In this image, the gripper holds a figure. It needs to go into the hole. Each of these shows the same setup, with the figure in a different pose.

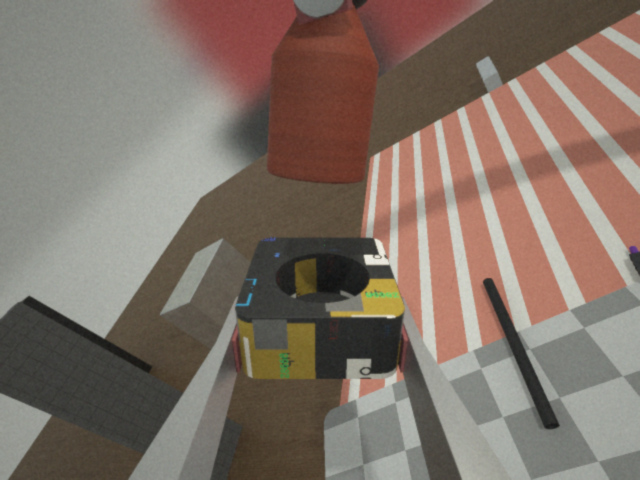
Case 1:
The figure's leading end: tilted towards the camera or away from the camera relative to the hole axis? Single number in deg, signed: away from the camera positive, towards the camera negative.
-7
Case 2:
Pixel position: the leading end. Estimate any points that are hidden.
x=315, y=175
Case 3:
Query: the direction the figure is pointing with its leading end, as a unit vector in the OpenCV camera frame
[-0.09, 0.95, 0.31]
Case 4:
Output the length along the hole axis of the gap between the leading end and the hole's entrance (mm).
31 mm

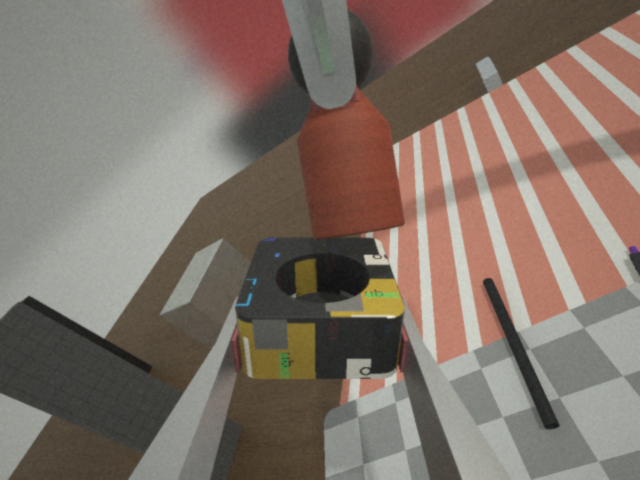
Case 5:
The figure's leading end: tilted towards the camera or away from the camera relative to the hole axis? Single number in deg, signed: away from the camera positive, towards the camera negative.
-22
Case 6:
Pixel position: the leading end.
x=358, y=232
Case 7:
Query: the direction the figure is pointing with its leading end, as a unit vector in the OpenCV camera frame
[0.16, 0.99, 0.05]
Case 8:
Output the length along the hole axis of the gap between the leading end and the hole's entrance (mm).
15 mm

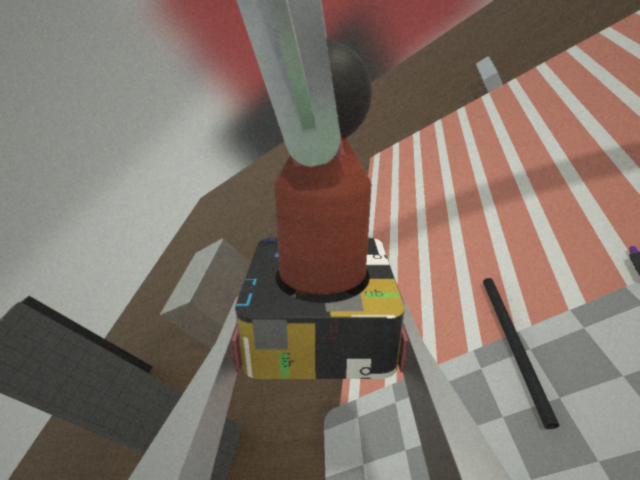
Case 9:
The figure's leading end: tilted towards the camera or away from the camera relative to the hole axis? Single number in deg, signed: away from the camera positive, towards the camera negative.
0
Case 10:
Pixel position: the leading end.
x=322, y=270
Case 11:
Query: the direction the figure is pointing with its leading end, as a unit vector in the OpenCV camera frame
[0.00, 0.90, 0.43]
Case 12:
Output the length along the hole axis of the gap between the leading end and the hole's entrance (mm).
2 mm

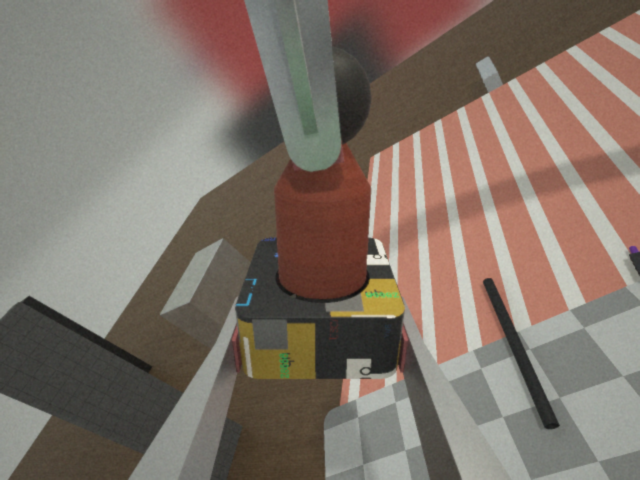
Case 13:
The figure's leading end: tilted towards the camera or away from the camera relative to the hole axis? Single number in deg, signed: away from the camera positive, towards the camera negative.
-1
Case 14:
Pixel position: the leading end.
x=322, y=275
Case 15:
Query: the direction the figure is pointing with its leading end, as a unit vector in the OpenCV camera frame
[0.00, 0.91, 0.42]
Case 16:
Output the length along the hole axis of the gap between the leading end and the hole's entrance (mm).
0 mm

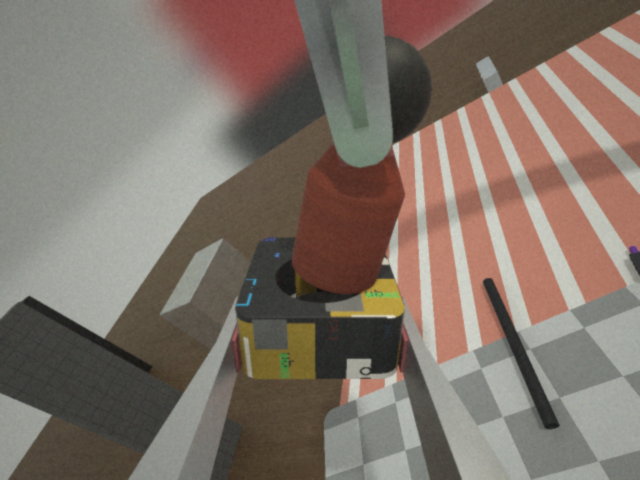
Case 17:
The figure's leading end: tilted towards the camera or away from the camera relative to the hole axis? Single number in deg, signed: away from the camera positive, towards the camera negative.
4
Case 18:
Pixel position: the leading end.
x=334, y=266
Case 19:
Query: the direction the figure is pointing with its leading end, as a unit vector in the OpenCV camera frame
[-0.19, 0.85, 0.50]
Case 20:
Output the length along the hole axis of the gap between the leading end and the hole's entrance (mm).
3 mm

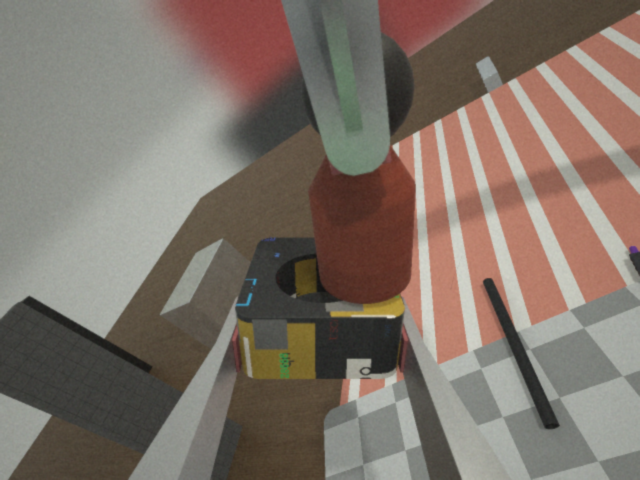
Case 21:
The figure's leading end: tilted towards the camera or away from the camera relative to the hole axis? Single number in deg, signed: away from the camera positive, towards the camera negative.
9
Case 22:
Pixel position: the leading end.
x=364, y=272
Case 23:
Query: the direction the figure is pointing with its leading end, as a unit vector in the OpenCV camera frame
[0.10, 0.82, 0.56]
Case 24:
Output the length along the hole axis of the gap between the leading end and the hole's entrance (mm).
4 mm

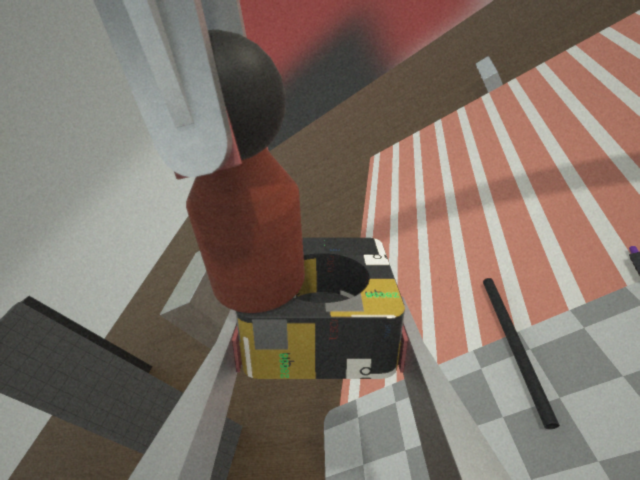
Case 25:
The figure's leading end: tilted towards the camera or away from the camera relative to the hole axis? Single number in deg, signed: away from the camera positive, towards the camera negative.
14
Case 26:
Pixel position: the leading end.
x=259, y=277
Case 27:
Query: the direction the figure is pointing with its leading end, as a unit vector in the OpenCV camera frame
[0.02, 0.77, 0.64]
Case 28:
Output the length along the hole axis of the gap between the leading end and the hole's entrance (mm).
3 mm

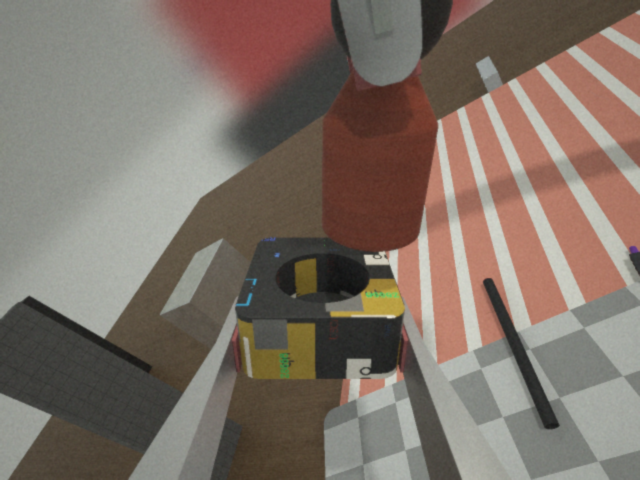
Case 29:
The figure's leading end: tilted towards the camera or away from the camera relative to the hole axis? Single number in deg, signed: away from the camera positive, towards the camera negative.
6
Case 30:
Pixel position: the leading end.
x=370, y=226
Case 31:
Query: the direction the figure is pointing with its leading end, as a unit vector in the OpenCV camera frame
[0.00, 0.85, 0.53]
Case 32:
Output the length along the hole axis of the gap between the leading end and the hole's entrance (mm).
19 mm
